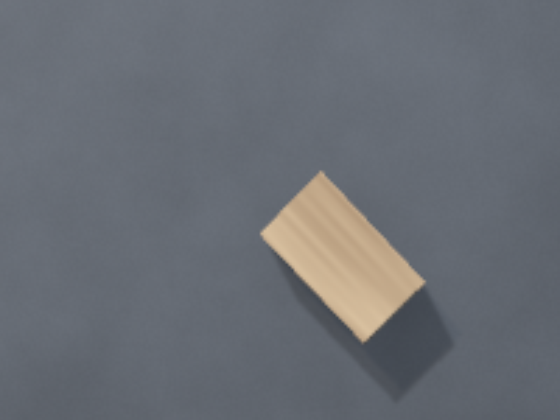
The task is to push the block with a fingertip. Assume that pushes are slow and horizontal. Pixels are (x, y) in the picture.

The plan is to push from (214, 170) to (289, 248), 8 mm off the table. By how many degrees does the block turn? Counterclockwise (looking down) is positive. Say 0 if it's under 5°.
15
